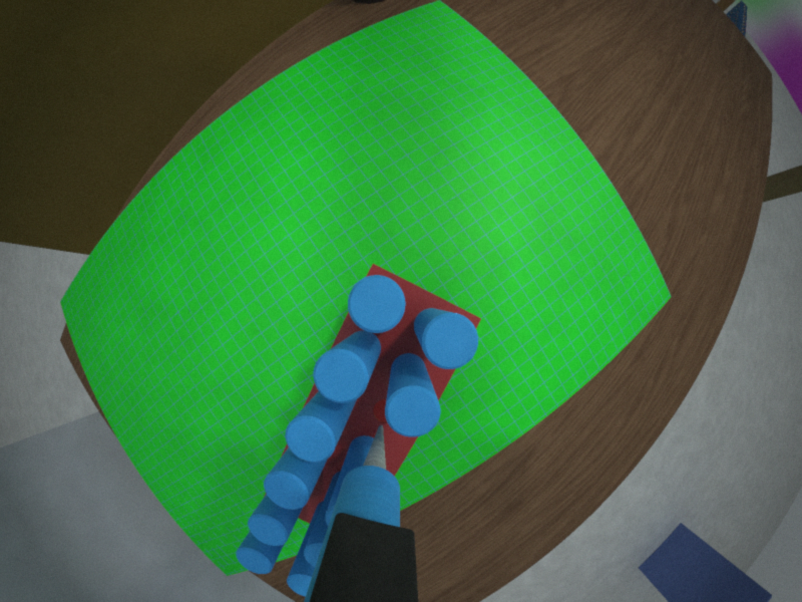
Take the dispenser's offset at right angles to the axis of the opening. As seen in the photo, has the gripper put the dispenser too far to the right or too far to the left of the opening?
It has put it too far to the left.

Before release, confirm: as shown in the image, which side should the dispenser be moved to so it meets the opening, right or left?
Right

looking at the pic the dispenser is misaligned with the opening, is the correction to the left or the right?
to the right
